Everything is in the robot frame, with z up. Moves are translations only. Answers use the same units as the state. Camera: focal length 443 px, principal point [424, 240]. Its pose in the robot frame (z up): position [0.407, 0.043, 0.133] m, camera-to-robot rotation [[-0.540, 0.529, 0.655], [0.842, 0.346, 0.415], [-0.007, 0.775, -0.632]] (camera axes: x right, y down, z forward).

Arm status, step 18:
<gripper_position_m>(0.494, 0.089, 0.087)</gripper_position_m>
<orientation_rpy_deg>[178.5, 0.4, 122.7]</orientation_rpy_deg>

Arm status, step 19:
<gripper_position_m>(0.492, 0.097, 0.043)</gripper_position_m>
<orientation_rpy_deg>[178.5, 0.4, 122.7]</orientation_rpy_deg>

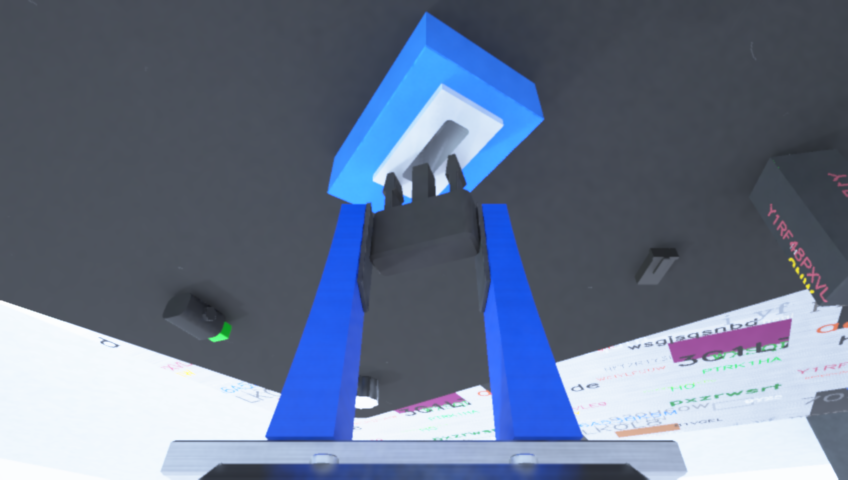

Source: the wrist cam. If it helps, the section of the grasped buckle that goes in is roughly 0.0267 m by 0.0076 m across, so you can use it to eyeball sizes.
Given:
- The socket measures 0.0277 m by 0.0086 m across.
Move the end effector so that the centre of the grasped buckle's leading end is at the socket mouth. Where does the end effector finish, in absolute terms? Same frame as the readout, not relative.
(0.484, 0.096, 0.043)
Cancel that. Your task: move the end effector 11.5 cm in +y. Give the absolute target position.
(0.492, 0.212, 0.043)
